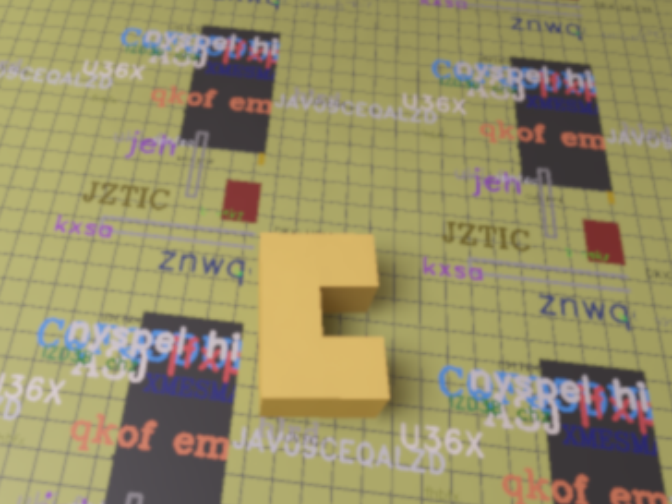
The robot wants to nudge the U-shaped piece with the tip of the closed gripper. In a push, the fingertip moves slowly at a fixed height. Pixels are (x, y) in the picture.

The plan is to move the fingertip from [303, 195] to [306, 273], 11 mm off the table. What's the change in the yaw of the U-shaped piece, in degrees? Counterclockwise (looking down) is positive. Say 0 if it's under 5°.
0
